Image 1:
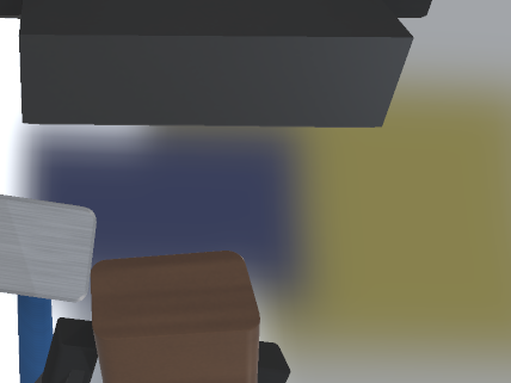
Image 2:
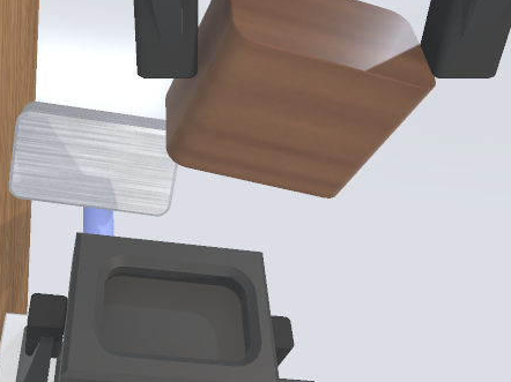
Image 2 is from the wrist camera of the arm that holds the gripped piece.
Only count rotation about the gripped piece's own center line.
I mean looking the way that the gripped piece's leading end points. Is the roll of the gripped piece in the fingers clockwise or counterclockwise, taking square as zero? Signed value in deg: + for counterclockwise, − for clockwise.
2
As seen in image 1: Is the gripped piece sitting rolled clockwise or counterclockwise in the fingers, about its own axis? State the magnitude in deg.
clockwise, 2°
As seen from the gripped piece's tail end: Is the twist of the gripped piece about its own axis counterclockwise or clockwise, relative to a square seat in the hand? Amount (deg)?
counterclockwise, 2°
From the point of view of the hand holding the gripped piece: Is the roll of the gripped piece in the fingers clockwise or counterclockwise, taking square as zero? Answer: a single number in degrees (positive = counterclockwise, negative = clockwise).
2
